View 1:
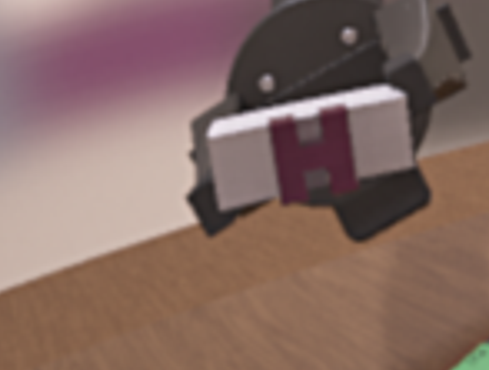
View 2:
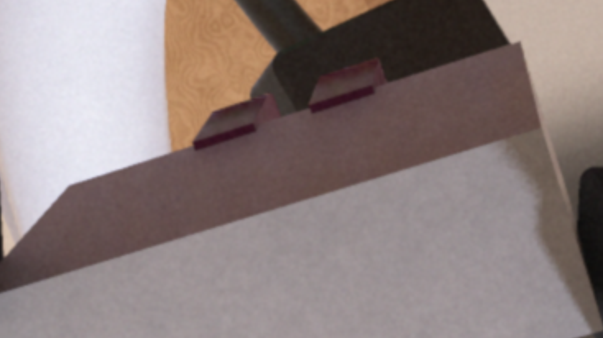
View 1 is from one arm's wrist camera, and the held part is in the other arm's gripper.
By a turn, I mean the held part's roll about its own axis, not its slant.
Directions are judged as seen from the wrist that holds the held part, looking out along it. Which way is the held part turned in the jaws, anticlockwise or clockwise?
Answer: Anticlockwise
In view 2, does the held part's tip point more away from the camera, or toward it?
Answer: Away
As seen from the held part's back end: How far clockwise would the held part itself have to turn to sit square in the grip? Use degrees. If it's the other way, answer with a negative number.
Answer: 19
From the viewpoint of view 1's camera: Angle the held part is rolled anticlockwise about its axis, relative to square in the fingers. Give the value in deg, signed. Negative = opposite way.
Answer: -19
